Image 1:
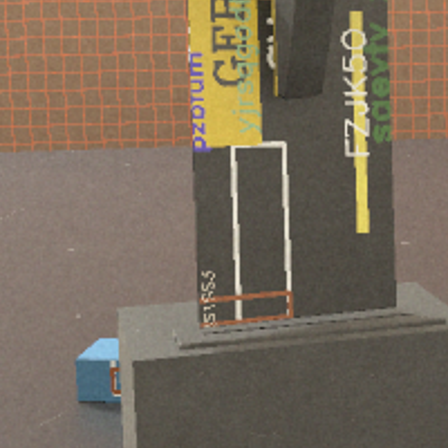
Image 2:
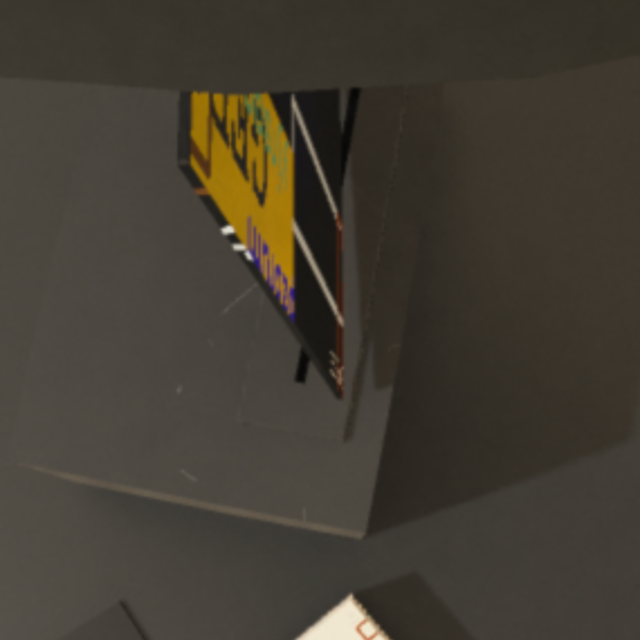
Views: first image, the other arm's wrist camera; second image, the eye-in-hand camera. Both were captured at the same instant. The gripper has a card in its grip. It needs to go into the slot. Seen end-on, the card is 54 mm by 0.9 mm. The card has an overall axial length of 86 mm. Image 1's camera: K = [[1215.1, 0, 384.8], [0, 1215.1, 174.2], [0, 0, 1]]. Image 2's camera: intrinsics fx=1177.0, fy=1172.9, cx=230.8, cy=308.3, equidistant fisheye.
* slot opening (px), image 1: [310, 323]
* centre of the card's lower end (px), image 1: [301, 317]
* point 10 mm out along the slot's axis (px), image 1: [309, 285]
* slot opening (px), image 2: [335, 195]
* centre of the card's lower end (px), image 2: [339, 208]
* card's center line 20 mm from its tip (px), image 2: [319, 155]
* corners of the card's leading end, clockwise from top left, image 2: [333, 46], [339, 45], [343, 389], [337, 389]
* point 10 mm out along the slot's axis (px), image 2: [334, 172]
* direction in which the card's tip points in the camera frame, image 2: [0.21, 0.25, 0.95]
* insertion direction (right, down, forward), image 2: [0.09, 0.21, 0.97]
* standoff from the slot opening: 2.2 mm
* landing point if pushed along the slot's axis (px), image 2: [339, 213]
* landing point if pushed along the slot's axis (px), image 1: [301, 325]

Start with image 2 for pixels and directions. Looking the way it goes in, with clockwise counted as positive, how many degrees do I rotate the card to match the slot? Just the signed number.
+11

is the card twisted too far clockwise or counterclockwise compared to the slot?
counterclockwise

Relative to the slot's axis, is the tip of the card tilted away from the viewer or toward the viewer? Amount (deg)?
toward, 2°

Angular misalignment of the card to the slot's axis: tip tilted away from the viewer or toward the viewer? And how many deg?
toward, 2°

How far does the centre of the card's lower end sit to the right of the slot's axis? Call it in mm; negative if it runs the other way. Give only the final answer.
0.4

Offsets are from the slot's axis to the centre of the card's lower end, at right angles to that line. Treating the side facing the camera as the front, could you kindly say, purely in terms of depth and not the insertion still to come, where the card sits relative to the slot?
In front of it

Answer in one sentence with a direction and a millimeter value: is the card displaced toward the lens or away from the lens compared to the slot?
It is displaced 2.6 mm toward the lens.

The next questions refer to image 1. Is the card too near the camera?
Yes

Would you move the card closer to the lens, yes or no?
No
